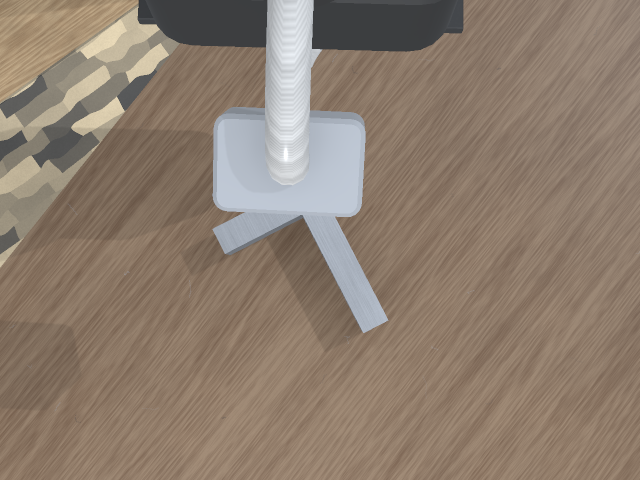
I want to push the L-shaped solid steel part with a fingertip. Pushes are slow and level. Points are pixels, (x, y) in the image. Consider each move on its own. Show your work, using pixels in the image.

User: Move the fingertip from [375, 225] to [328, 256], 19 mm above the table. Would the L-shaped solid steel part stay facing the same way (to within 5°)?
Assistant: Center of mass: [310, 244]
Looking along the push, its line passes 11 mm left of the center of mass.
Pushing on the left turns it clockwise.
Answer: No

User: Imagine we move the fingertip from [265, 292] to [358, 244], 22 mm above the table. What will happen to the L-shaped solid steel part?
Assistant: Center of mass: [310, 244]
Looking along the push, its line passes 12 mm right of the center of mass.
Pushing on the right turns it counterclockwise.
Answer: It slides, and turns counterclockwise by about 20° (seen from above).
